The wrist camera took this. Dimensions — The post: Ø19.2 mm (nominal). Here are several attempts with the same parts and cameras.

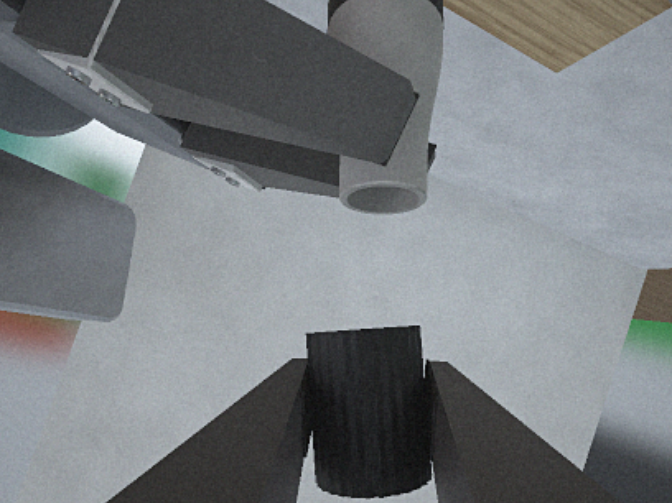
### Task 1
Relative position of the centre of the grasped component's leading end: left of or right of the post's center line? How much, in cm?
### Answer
Left, 0.4 cm
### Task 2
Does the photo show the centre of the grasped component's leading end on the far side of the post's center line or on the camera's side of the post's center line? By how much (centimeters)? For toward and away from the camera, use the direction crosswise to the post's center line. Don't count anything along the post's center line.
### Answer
Far side, 0.2 cm
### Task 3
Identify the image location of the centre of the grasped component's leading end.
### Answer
(362, 329)
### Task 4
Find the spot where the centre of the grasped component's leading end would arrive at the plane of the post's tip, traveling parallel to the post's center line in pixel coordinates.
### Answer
(364, 203)

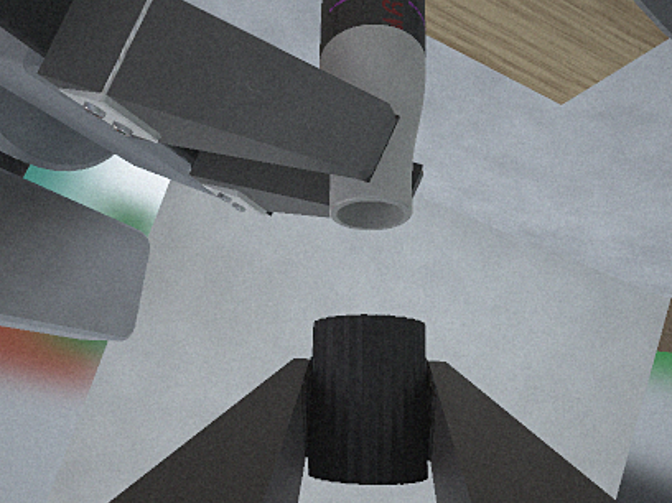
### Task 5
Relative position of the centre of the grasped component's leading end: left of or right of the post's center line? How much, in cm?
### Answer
0.0 cm
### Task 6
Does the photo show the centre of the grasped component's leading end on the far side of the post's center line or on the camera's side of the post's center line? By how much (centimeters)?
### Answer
0.0 cm
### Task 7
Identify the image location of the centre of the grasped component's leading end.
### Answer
(369, 324)
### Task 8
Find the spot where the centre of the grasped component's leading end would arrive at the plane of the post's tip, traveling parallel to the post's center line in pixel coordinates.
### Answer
(370, 215)

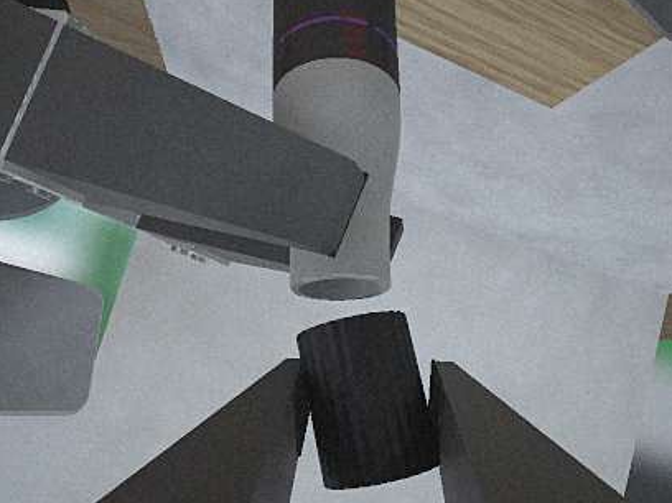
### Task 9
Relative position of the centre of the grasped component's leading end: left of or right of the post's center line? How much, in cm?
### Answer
Right, 0.2 cm
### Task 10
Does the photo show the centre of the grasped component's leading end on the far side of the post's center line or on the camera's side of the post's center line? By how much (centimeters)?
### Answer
Far side, 1.5 cm
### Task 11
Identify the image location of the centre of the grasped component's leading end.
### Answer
(350, 326)
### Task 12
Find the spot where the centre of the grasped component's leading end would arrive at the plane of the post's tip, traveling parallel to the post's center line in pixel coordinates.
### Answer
(350, 306)
